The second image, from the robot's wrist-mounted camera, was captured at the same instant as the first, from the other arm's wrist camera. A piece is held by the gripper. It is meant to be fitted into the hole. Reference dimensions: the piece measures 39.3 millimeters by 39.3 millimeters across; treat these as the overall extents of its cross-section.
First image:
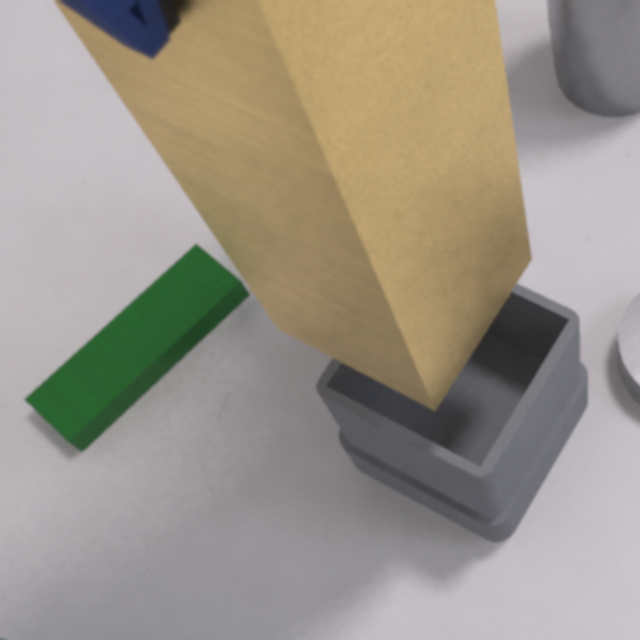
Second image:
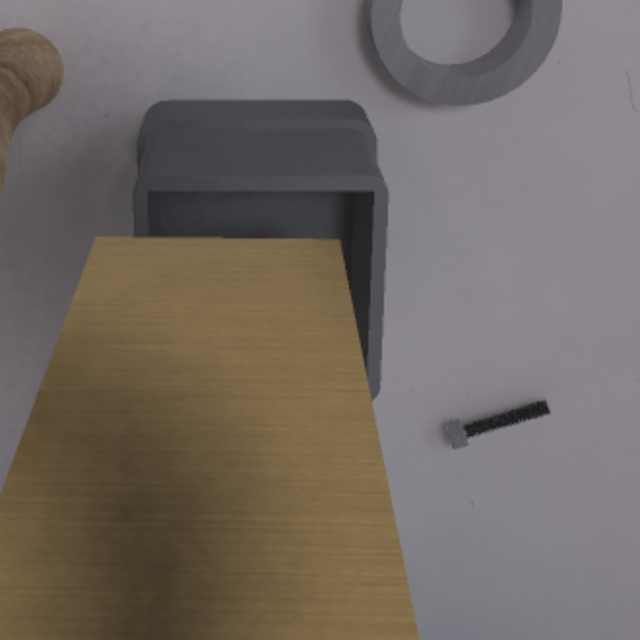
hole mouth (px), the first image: (448, 352)
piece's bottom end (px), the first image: (405, 294)
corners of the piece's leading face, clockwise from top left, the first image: (378, 187), (532, 259), (435, 411), (277, 329)
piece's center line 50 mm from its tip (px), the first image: (349, 150)
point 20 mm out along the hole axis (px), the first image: (436, 312)
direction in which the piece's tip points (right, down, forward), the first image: [0.07, 0.36, 0.93]
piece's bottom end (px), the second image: (217, 347)
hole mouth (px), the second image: (260, 295)
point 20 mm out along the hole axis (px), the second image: (263, 344)
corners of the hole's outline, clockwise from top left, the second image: (147, 191), (374, 190), (366, 392), (153, 392)
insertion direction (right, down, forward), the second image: [0.01, -0.31, 0.95]
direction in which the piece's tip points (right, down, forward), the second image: [0.03, -0.32, 0.95]
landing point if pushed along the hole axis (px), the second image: (219, 294)
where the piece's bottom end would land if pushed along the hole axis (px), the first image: (420, 337)
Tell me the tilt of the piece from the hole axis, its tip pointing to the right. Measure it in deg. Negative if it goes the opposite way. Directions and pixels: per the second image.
1
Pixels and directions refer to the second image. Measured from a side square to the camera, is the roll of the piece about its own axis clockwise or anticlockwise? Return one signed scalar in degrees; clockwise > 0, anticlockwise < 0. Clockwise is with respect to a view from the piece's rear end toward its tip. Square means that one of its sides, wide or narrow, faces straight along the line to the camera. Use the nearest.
-4
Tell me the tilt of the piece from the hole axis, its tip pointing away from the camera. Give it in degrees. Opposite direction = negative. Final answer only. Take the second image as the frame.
-1
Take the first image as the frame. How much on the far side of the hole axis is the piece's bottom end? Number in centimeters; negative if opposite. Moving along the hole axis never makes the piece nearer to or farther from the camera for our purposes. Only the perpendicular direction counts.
0.57
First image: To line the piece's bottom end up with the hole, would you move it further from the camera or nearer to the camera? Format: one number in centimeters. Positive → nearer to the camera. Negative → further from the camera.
0.57
